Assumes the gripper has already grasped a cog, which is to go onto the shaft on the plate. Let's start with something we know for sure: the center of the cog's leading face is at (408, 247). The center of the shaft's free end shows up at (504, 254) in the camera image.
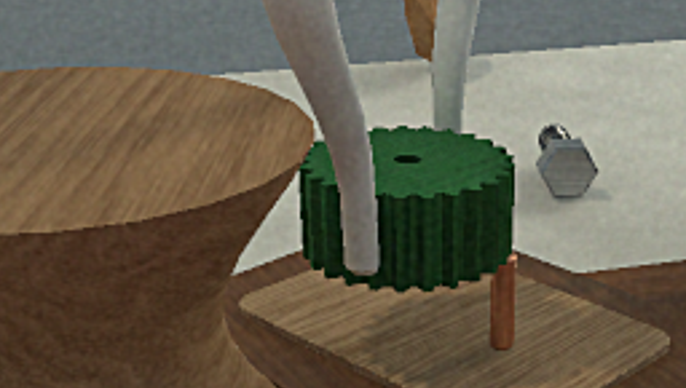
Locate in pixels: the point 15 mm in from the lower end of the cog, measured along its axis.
(407, 186)
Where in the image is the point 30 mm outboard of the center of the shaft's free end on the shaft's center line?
(508, 129)
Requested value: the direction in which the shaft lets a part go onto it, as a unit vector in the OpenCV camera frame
[-0.05, 0.89, 0.44]
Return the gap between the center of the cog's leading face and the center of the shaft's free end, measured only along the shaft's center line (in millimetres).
0
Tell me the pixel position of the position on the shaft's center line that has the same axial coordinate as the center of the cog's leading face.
(504, 252)
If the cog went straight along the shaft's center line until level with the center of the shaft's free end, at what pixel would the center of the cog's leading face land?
(408, 249)
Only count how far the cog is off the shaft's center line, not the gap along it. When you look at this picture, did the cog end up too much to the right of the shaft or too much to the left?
left
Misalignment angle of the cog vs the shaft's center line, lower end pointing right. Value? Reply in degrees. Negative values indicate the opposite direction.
0.0
